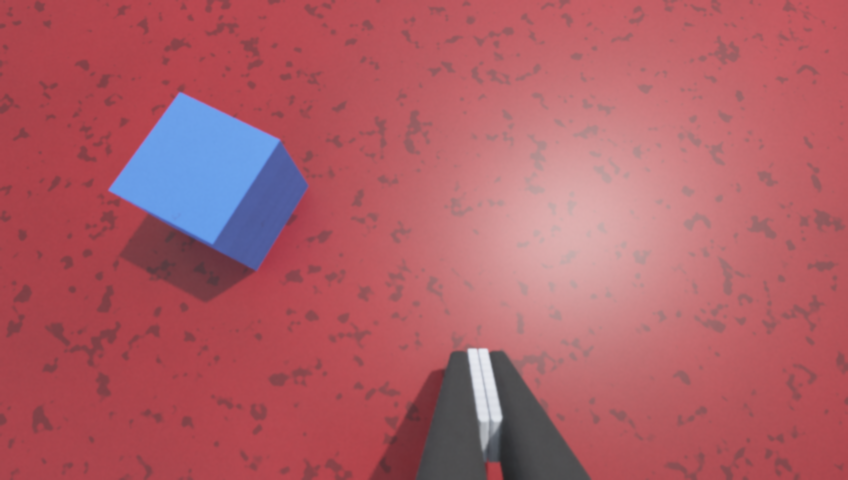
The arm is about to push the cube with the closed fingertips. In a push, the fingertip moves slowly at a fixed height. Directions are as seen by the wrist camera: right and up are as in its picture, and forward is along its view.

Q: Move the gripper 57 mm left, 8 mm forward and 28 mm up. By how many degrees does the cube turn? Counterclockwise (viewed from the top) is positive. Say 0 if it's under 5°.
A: -44

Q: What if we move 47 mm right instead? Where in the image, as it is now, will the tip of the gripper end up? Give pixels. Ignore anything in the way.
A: [710, 367]

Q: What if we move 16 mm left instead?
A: [395, 367]

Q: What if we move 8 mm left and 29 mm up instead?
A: [435, 222]
